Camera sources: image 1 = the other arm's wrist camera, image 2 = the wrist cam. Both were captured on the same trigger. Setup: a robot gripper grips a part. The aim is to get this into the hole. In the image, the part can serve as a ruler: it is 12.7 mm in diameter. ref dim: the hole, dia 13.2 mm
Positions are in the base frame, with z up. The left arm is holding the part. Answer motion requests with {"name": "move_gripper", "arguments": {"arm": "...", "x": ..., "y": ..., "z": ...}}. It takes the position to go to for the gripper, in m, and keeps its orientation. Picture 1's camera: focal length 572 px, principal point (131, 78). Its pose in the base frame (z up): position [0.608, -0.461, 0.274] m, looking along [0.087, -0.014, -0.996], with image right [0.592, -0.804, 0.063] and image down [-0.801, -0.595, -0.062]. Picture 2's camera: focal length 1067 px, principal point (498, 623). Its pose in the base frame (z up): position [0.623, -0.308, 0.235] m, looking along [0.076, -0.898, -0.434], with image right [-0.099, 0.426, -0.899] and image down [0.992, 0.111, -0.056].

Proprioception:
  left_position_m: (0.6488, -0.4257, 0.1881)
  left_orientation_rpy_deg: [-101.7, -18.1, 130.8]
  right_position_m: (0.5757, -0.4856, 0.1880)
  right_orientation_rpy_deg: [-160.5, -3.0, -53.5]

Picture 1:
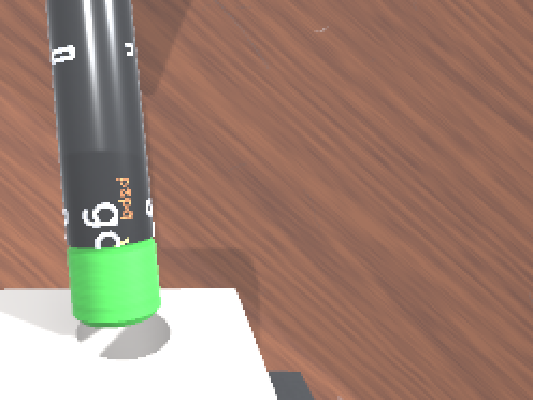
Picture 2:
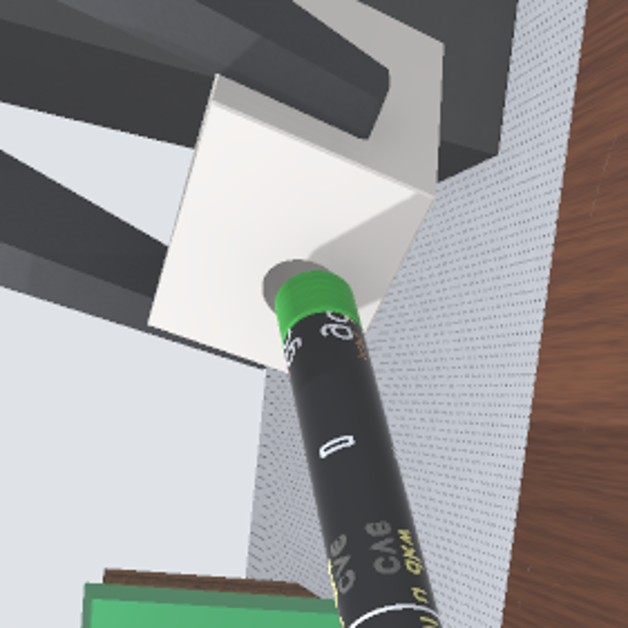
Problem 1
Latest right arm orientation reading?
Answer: [-160.5, -3.0, -53.5]
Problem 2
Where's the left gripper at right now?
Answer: (0.6488, -0.4257, 0.1881)
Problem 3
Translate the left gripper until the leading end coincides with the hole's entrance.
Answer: {"name": "move_gripper", "arguments": {"arm": "left", "x": 0.6479, "y": -0.4274, "z": 0.1894}}
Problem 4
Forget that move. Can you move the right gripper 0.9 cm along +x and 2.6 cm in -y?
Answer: {"name": "move_gripper", "arguments": {"arm": "right", "x": 0.5847, "y": -0.5116, "z": 0.1880}}
